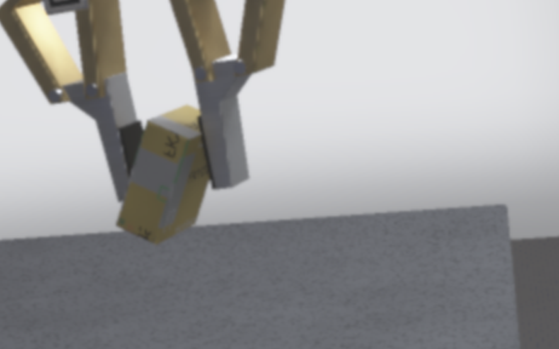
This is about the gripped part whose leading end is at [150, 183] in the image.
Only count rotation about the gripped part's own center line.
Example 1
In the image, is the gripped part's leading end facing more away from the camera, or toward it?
Toward
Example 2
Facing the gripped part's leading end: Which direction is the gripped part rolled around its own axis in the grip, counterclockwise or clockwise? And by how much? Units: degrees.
30.9° clockwise
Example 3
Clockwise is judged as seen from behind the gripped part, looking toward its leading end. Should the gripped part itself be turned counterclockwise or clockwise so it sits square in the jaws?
Clockwise
